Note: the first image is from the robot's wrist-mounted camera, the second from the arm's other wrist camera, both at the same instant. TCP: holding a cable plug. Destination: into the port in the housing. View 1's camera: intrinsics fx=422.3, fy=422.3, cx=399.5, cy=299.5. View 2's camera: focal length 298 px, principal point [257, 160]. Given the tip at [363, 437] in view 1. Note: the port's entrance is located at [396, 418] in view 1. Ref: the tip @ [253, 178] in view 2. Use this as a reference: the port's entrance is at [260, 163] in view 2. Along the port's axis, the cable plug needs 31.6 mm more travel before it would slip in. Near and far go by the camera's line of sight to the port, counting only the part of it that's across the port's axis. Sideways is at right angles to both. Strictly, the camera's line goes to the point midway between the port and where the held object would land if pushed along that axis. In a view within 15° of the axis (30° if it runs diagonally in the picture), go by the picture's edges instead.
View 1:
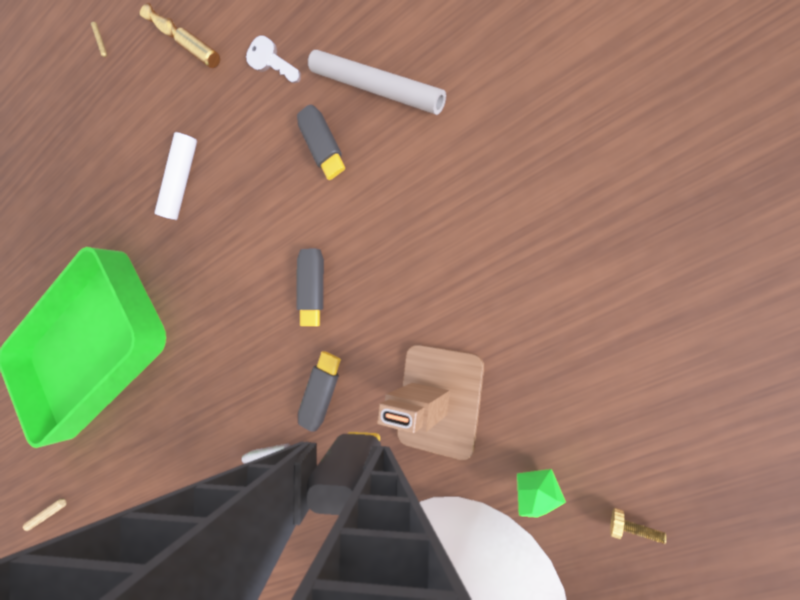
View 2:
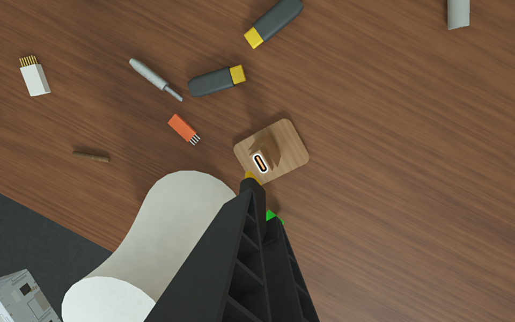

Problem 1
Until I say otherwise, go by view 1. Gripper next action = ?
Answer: Tilt the cable plug's tail end 11.5 degrees up in the image and 12.9 degrees away from the camera, pivoting on its tip. Twist it 5.4 degrees clockwise, as seen from its tail end. Then guide it straight in.
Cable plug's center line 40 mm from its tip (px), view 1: [336, 488]
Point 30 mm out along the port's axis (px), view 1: [365, 437]
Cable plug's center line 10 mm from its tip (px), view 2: [252, 188]
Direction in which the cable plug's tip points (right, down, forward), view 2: [0.01, -0.52, 0.85]
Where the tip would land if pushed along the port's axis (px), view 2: [260, 163]
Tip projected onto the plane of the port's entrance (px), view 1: [396, 418]
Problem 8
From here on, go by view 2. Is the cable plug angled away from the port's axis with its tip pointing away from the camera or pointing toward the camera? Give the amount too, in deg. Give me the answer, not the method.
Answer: Toward, 10.7 degrees
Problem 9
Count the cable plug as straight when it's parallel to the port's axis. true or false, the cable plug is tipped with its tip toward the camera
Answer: true
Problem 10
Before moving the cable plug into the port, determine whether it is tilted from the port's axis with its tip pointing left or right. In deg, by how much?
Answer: Left, 13.7 degrees
